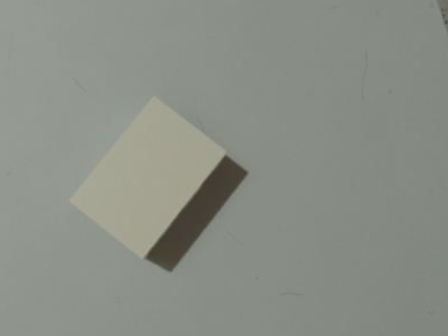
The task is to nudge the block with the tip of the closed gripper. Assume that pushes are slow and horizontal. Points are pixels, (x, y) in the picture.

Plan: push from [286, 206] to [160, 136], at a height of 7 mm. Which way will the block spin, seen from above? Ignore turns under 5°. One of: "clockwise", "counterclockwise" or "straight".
counterclockwise
